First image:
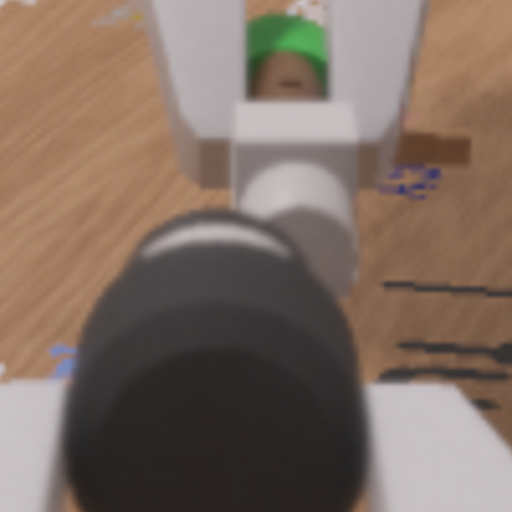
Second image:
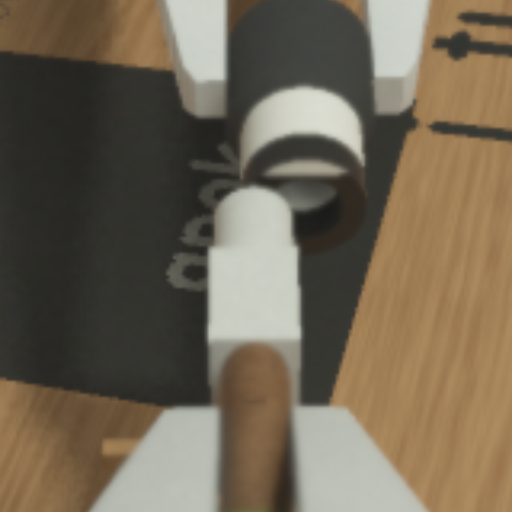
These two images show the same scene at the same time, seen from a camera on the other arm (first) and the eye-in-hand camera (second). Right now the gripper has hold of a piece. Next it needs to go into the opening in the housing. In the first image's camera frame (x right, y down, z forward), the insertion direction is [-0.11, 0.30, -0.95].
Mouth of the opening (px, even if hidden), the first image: (215, 305)
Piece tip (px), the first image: (299, 261)
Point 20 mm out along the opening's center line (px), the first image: (216, 209)
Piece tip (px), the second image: (252, 215)
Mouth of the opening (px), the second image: (304, 209)
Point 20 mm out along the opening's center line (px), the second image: (312, 380)
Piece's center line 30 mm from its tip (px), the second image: (256, 494)
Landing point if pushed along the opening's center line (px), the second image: (252, 195)
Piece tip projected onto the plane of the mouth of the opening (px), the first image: (301, 274)

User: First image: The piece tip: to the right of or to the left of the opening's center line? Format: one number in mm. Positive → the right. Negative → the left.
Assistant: 4.4

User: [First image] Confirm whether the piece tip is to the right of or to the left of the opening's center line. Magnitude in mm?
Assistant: Right, 4.4 mm

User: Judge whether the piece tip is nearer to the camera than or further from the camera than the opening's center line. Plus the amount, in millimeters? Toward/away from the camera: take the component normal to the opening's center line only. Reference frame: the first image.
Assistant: Nearer, 1.4 mm

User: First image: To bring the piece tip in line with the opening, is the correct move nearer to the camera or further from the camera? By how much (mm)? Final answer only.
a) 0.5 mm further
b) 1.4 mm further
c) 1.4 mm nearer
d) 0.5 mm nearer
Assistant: b

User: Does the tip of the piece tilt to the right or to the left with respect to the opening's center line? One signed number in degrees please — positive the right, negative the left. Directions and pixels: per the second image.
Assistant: 0

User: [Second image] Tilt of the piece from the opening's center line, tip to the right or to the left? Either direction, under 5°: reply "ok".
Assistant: ok
